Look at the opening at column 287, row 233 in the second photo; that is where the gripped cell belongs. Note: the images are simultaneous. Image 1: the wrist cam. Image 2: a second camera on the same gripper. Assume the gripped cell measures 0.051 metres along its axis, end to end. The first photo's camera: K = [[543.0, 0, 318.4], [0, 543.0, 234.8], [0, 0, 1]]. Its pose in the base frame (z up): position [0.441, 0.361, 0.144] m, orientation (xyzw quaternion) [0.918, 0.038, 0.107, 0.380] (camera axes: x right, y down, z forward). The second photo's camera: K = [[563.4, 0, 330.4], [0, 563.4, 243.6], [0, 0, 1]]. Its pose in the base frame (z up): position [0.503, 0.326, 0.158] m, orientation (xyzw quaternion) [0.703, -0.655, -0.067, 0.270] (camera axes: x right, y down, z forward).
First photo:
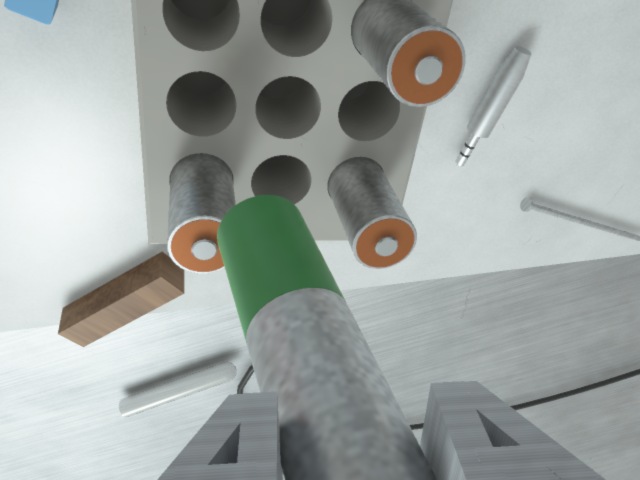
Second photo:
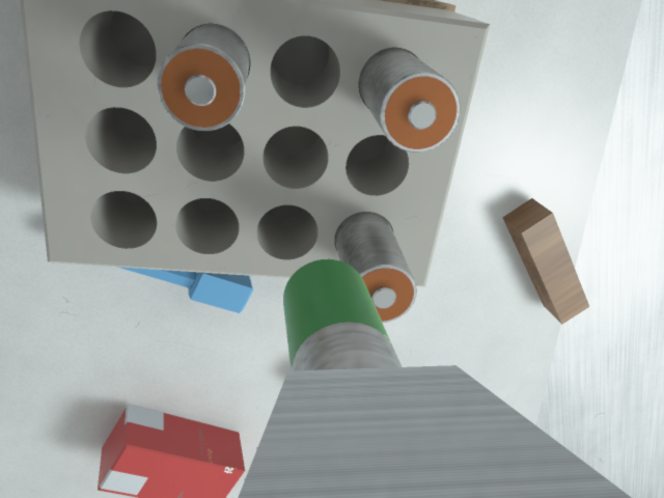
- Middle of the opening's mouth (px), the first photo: (201, 105)
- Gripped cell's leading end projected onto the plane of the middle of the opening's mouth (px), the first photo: (241, 124)
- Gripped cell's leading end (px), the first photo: (260, 230)

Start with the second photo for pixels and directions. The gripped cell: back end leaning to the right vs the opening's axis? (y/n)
Yes

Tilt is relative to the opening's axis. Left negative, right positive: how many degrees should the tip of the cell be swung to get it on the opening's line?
2°
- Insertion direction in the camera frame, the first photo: [-0.19, -0.58, 0.79]

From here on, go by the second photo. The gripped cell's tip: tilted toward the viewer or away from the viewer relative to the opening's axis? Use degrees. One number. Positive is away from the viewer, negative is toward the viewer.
+7

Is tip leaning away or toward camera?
away
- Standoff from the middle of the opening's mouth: 41 mm

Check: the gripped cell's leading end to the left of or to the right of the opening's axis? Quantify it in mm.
6 mm right

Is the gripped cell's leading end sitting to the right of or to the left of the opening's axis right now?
Right
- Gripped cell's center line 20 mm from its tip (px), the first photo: (294, 316)
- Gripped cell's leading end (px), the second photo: (324, 297)
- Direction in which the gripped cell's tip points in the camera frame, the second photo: [-0.13, -0.35, 0.93]
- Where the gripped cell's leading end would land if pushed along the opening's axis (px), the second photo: (309, 201)
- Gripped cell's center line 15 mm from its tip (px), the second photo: (337, 341)
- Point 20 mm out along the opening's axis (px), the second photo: (290, 275)
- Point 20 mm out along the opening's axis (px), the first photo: (203, 147)

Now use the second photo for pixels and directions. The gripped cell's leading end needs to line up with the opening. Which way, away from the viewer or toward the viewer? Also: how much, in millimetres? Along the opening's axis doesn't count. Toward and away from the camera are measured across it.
8 mm away

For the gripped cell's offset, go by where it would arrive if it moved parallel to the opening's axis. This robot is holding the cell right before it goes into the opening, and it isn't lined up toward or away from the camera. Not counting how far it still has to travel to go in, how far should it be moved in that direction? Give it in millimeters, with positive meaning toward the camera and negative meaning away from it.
-8 mm

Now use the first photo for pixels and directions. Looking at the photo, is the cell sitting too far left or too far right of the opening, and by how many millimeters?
Too far right, 8 mm

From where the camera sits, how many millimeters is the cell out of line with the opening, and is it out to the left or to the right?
8 mm, to the right

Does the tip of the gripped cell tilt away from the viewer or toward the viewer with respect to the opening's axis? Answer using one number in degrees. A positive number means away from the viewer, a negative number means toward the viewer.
-2

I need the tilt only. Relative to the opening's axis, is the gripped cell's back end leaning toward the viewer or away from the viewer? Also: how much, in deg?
2° away
